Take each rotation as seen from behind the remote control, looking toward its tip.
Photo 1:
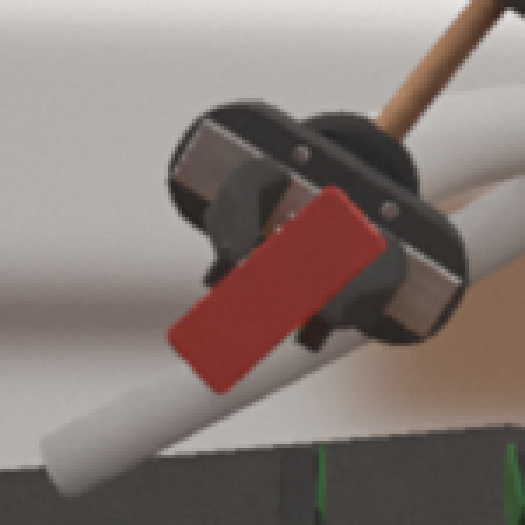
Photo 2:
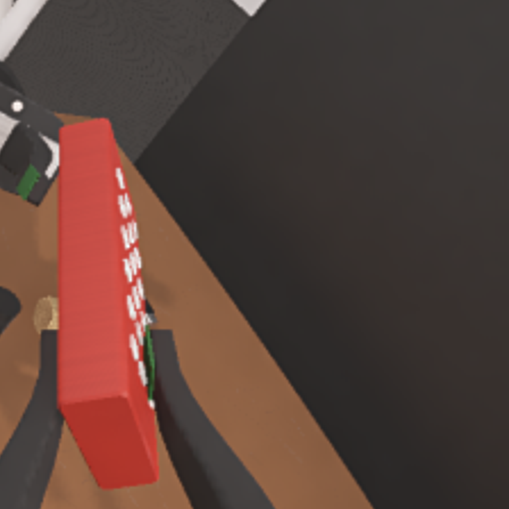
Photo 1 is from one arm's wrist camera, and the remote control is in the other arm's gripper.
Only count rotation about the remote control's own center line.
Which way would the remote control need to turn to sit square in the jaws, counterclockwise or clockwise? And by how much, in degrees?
Clockwise, 15 degrees

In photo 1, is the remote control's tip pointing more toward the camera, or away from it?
Toward

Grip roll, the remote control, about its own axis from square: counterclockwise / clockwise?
Counterclockwise
